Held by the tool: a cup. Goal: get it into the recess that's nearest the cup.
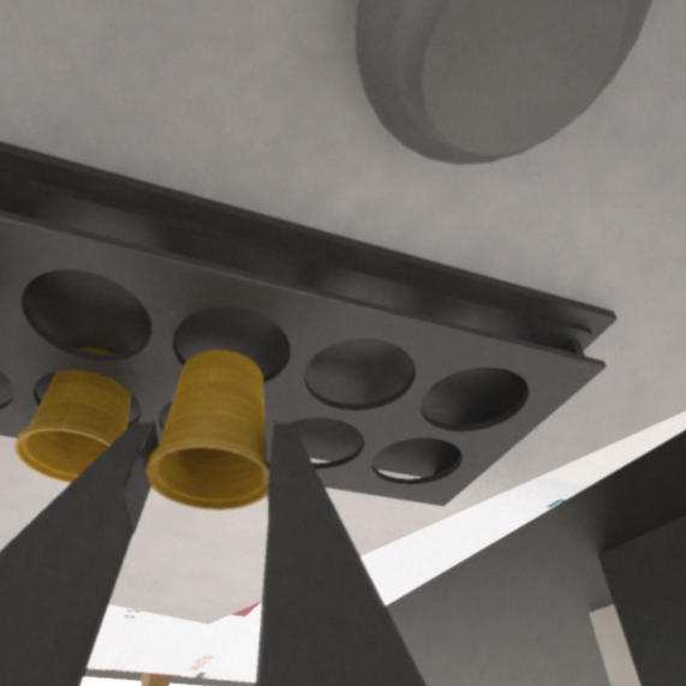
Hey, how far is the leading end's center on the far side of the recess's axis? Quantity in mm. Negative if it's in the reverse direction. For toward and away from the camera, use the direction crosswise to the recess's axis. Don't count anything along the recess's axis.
7.5

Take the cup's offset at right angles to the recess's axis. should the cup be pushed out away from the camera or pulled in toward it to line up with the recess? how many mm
pulled in toward the camera, 7.5 mm

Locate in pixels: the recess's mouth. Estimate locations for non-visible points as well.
(232, 350)

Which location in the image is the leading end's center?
(222, 377)

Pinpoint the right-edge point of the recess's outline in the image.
(289, 357)

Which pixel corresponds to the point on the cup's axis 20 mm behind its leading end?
(215, 435)

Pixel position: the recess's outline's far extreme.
(227, 386)

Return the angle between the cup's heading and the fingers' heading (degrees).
19.7

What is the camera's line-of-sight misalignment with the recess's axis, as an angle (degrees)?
47.5

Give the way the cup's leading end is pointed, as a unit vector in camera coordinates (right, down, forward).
[0.01, -0.80, 0.61]

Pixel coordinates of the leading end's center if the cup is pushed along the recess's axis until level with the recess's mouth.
(223, 367)

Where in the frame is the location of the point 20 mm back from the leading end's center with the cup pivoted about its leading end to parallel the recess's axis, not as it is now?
(215, 436)
